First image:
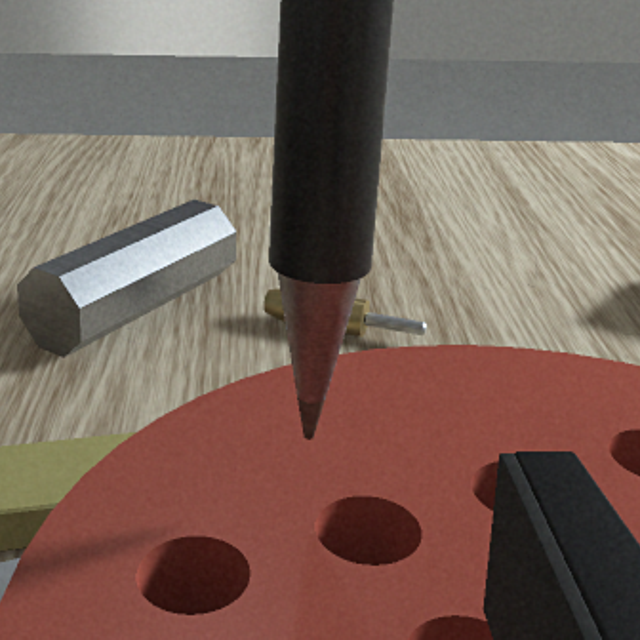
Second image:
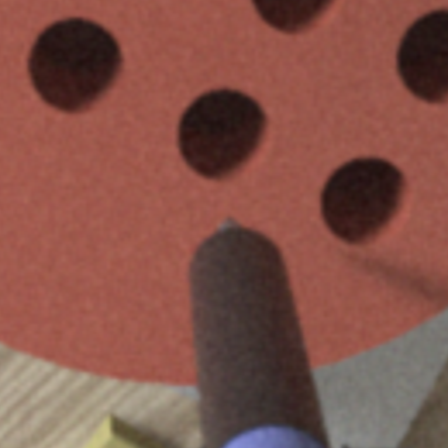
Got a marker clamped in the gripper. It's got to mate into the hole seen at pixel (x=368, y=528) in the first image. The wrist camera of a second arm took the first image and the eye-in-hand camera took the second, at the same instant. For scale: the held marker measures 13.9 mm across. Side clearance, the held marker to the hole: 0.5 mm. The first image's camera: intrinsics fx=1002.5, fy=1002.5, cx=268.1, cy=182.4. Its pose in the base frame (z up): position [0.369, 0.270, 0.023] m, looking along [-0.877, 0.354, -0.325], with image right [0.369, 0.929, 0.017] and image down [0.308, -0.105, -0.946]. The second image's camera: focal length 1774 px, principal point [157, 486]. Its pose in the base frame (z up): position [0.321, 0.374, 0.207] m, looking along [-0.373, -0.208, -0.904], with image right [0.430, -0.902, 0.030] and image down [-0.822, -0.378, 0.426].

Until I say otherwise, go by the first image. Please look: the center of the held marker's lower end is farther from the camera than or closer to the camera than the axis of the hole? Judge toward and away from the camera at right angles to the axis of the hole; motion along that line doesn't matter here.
farther

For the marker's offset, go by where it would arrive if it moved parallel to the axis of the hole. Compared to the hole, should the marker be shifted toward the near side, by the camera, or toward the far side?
Toward the near side, 6.5 mm.

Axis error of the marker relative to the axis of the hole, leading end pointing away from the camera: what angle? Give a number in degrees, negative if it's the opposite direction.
-0.4

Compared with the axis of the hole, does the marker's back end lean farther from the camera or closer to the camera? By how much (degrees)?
0.4° farther
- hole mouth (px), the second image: [223, 135]
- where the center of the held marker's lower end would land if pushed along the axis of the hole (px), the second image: [224, 203]
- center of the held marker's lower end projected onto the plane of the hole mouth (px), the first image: [306, 495]
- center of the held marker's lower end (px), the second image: [228, 221]
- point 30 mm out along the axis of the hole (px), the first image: [379, 335]

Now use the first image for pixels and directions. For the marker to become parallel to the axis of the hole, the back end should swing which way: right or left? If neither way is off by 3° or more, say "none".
none
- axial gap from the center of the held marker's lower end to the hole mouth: 10.0 mm

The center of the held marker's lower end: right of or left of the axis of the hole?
left
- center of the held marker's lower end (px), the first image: [308, 436]
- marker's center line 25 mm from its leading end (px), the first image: [319, 276]
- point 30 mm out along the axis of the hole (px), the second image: [237, 187]
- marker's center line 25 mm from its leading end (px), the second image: [236, 270]
